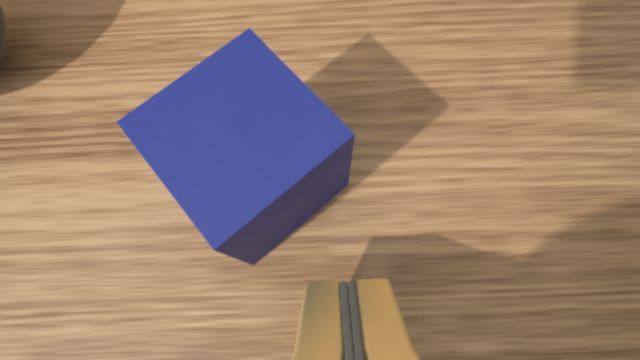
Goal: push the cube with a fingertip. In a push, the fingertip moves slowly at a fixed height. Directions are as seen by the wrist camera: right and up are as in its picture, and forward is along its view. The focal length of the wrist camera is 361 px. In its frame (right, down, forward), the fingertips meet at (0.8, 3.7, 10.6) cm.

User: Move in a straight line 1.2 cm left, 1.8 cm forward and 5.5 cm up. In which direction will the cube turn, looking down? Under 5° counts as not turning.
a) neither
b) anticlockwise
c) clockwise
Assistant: b

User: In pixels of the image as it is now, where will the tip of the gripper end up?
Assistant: (309, 127)

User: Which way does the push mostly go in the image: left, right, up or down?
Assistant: up

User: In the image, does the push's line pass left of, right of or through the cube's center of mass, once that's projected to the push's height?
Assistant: Right of it
